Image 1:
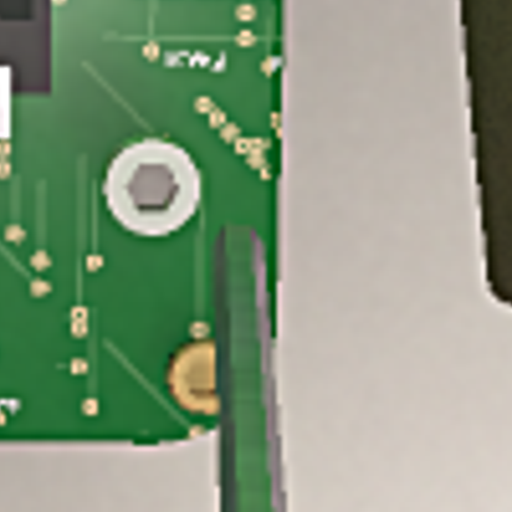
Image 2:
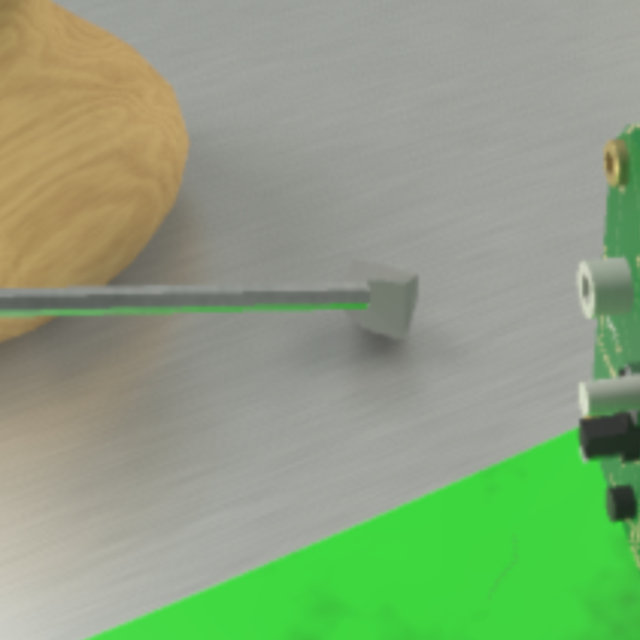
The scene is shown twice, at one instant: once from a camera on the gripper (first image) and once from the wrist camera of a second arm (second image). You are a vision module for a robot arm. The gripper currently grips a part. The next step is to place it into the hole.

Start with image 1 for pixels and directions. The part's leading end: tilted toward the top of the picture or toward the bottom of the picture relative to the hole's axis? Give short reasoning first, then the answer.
Leading end at [237, 244]
30 mm back along its center line: [248, 436]
If it were straight, that would be at [302, 334]
The difference has a component of 104.7 px toward the bottom of the picture
At about 20.01 px/mm, that's 104.7 / 20.01 = 5.2 mm
Its back end leans asin(5.2 / 30) = 10° that way, so its leading end points toward the top of the picture
So: Up
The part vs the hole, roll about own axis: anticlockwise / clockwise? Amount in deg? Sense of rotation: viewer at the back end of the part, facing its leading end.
Can't tell exactly from this view: probably between 3° clockwise and 25° anticlockwise. A closer look or another angle would help.
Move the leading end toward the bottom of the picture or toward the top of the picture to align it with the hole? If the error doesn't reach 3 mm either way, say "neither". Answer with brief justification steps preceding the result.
Leading end at [237, 244], hole at [152, 188]
Gap along the axis ≈ 25.1 mm
Pushed straight in, it lands at [200, 192]
Its miss has a component of 4.0 px toward the bottom of the picture
Scale that way ≈ 13.99 px/mm
Offset = 4.0 / 13.99 = 0.3 mm
So: neither
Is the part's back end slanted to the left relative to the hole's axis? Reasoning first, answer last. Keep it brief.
Leading end at [237, 244]
30 mm back along its center line: [248, 436]
If it were straight, that would be at [302, 334]
The difference has a component of 51.0 px to the left
At about 20.2 px/mm, that's 51.0 / 20.2 = 2.5 mm
Its back end leans asin(2.5 / 30) = 5° that way, so its leading end points to the right
So: Yes
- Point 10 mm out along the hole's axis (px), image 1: [163, 206]
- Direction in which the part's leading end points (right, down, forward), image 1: [0.08, -0.22, 0.97]
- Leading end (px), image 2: [367, 295]
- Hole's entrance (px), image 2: [586, 289]
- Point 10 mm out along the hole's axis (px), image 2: [502, 299]
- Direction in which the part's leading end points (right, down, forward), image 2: [0.97, -0.02, 0.25]
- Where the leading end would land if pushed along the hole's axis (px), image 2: [578, 271]
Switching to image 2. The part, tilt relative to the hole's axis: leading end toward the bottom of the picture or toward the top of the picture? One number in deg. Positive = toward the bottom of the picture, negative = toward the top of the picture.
5
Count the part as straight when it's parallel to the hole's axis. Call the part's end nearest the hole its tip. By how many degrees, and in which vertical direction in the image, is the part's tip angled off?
5° down
